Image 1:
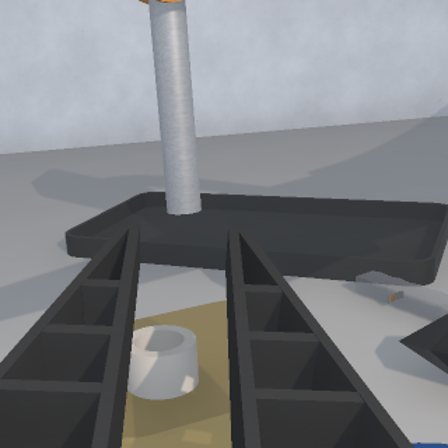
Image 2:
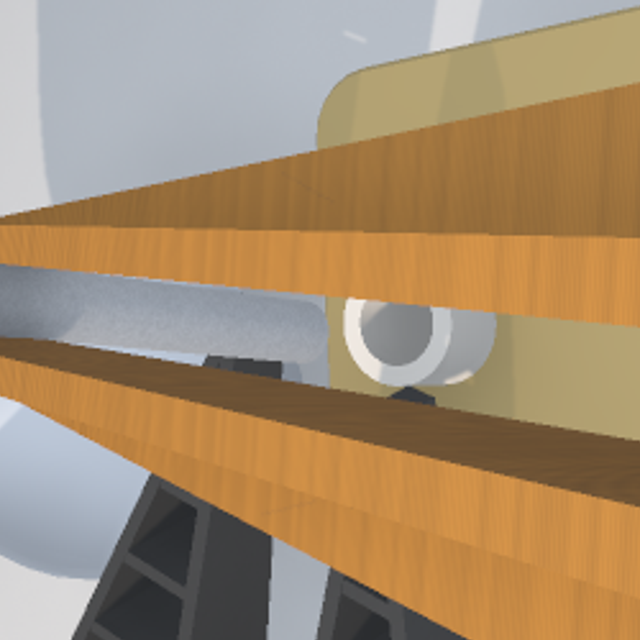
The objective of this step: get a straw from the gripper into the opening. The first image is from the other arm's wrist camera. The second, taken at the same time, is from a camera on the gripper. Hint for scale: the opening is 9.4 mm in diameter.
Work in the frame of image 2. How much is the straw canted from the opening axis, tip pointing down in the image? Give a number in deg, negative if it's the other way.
4
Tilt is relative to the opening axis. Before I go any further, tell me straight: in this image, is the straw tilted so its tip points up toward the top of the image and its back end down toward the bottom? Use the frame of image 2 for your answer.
No
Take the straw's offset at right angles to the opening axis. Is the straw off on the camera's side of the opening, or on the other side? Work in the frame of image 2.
the camera's side
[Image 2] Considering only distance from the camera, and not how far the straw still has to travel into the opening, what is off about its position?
It is too close to the camera
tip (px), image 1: (184, 211)
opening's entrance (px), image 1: (159, 340)
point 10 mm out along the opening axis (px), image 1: (155, 290)
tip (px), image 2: (303, 332)
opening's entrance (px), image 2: (395, 323)
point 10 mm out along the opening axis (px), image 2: (339, 322)
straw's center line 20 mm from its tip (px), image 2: (159, 316)
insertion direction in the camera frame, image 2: [0.78, 0.04, 0.63]
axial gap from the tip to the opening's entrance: 24.1 mm
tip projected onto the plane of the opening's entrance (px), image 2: (445, 332)
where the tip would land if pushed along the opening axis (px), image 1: (192, 335)
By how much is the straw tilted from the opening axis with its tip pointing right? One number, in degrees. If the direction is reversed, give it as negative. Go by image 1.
1
